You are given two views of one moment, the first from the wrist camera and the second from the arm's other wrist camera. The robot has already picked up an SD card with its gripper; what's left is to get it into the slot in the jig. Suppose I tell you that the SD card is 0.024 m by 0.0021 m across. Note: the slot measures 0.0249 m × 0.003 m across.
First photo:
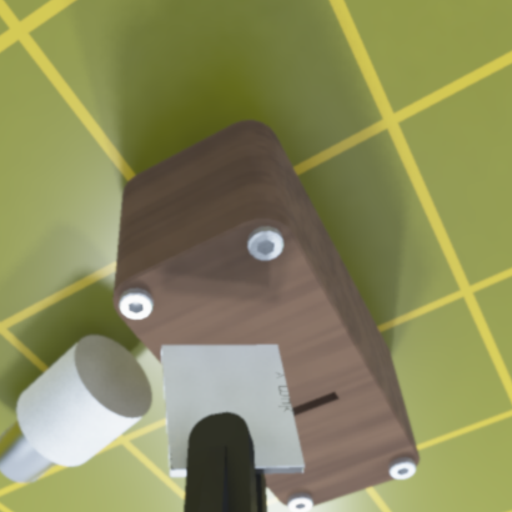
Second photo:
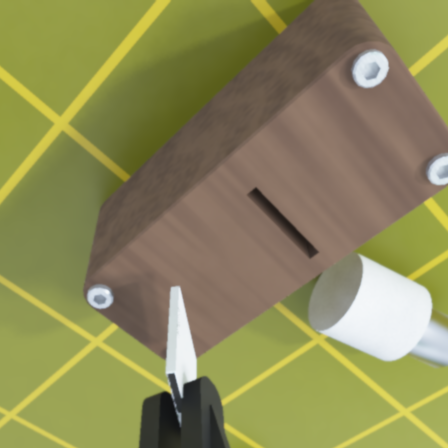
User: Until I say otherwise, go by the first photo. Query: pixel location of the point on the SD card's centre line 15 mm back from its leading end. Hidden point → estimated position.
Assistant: (227, 401)
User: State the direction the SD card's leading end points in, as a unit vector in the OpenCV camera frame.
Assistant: [-0.11, -0.73, 0.68]
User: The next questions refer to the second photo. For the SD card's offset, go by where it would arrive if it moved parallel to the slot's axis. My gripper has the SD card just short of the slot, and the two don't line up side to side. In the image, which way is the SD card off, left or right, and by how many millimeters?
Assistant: Left, 27.0 mm
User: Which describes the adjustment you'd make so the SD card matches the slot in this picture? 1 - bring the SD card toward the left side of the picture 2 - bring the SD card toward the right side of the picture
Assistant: 2
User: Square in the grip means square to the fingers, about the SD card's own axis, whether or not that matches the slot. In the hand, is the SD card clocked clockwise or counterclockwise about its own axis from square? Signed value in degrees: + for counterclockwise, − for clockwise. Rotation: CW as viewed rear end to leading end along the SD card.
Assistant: -19
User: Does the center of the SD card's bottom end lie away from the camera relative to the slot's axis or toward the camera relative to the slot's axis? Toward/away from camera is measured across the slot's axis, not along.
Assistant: Away
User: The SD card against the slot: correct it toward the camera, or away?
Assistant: toward the camera
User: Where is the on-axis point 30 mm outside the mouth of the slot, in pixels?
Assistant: (300, 302)
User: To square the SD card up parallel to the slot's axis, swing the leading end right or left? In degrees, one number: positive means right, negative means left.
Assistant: 0
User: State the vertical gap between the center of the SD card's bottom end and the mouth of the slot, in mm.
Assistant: 8.2 mm
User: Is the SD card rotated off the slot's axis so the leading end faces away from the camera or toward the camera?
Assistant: Away
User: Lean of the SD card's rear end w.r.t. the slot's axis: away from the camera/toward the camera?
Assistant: Toward
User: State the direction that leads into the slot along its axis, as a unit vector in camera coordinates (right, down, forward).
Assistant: [0.01, -0.69, 0.72]
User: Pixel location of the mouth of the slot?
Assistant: (284, 224)
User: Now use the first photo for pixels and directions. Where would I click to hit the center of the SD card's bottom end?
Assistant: (219, 348)
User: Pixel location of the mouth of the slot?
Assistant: (289, 413)
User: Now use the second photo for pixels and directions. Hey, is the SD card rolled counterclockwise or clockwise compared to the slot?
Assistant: Clockwise
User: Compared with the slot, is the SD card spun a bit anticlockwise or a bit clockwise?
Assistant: clockwise
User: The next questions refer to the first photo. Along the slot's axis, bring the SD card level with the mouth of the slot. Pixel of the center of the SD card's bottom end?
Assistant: (218, 321)
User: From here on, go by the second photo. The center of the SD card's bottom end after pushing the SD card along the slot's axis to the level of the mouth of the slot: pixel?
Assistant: (184, 304)
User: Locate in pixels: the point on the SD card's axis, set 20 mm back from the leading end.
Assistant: (182, 375)
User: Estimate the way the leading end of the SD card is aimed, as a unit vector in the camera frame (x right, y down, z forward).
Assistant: [0.02, -0.65, 0.76]
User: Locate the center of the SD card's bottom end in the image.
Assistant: (184, 324)
